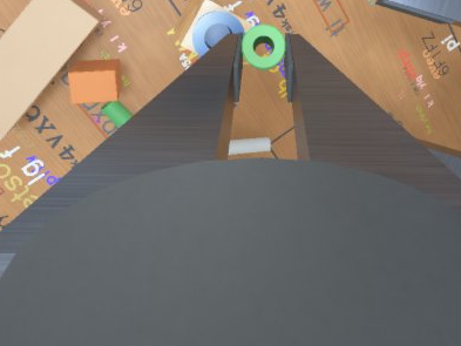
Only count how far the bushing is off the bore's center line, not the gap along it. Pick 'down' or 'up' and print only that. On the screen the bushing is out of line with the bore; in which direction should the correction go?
up
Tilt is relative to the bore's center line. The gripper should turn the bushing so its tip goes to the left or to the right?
So the tip goes to the left.
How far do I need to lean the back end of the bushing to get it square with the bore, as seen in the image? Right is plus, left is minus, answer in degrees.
8°
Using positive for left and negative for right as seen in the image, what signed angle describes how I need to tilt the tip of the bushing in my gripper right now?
8°
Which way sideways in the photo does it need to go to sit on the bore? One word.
left
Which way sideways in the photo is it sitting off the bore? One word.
right
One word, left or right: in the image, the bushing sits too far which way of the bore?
right
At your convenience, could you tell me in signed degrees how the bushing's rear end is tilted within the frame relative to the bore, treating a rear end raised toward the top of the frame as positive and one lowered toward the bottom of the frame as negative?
+9°
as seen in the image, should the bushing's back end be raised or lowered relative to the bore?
it should be lowered.
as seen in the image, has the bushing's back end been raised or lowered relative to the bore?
it's been raised.
